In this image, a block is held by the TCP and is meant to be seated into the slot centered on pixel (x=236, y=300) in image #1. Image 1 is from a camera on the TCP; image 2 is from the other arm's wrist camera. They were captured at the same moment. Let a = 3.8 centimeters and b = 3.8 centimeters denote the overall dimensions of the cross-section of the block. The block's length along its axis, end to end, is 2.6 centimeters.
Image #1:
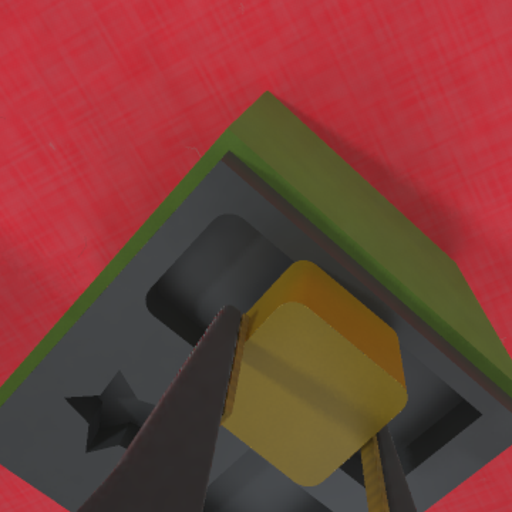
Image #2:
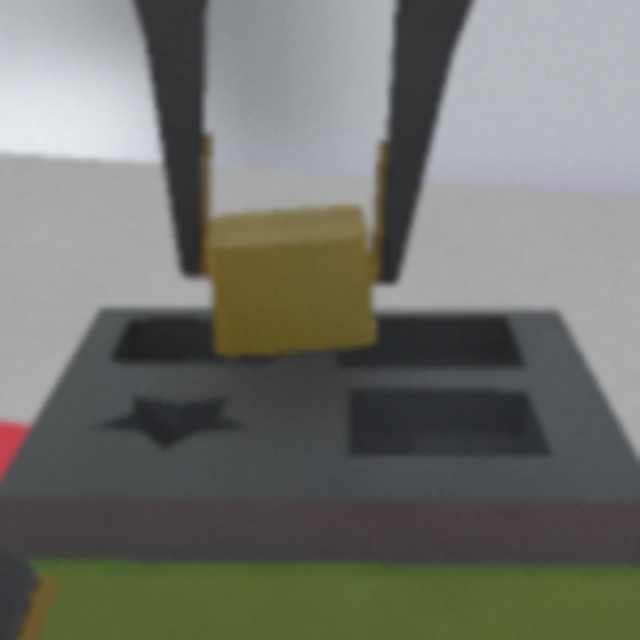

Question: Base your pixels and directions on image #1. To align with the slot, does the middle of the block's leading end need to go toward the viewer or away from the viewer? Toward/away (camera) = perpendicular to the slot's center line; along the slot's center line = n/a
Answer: toward
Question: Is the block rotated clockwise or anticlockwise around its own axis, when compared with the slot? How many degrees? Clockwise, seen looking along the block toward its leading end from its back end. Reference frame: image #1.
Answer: anticlockwise, 2.1 degrees
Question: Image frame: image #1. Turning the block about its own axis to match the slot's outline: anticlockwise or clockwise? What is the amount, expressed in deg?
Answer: clockwise, 2.1 degrees
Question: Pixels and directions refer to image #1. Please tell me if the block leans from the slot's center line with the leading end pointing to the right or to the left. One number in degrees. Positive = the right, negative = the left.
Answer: 3.5
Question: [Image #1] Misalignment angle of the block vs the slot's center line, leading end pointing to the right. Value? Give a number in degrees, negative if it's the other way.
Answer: 3.5
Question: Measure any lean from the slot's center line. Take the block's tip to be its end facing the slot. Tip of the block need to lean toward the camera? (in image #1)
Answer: Yes
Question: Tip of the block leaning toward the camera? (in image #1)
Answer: No
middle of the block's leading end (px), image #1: (309, 342)
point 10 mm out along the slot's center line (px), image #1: (230, 318)
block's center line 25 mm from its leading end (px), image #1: (301, 396)
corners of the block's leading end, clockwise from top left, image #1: (302, 252), (405, 340), (316, 424), (217, 344)
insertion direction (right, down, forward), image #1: [0.04, -0.29, 0.95]
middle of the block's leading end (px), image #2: (295, 328)
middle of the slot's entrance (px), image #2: (199, 339)
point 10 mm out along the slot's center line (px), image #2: (198, 300)
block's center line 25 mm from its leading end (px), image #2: (287, 229)
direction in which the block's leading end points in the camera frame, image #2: [0.07, 0.95, 0.30]
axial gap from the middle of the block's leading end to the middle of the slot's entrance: 1.5 mm
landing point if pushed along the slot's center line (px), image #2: (295, 333)
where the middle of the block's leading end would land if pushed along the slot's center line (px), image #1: (309, 339)
